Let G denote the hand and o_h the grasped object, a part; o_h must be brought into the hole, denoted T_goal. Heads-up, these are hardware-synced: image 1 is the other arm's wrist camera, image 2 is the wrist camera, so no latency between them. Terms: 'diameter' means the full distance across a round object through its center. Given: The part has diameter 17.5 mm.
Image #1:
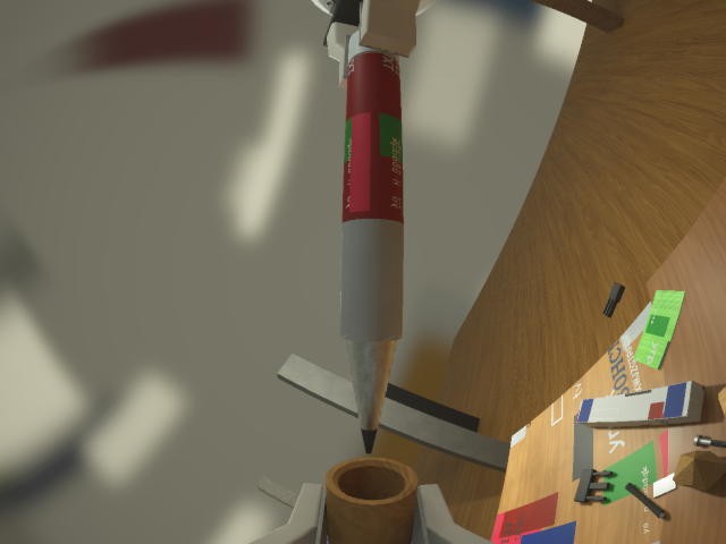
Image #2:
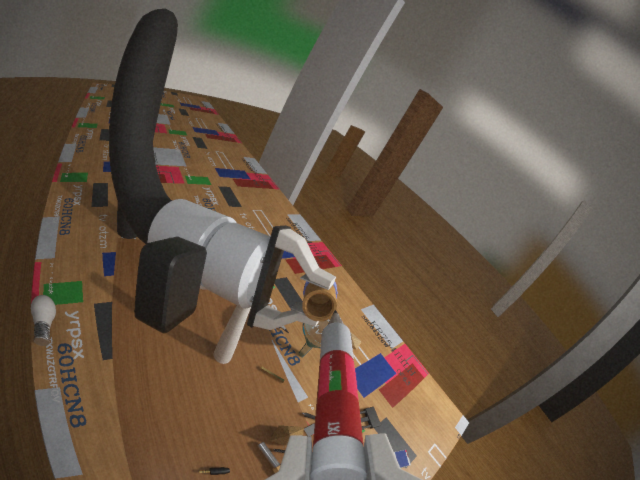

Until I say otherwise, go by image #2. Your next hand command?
Shift the part 11.5 mm left and 3.3 mm towards the camera. Then guide it straight in.
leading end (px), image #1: (368, 452)
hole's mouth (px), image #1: (371, 478)
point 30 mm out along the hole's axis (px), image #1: (374, 377)
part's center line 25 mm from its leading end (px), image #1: (370, 377)
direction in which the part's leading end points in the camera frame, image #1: [-0.02, 1.00, -0.05]
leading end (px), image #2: (335, 311)
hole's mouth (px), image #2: (319, 306)
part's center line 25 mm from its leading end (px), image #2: (335, 326)
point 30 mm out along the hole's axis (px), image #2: (318, 324)
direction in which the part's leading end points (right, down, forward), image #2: [0.04, -0.16, 0.99]
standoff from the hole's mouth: 2.0 mm
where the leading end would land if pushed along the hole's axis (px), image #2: (335, 310)
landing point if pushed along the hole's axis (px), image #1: (368, 458)
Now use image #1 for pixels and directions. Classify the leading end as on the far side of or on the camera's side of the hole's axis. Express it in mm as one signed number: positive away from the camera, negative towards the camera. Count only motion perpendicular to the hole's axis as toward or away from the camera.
12.0
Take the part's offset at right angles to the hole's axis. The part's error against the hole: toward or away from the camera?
Away
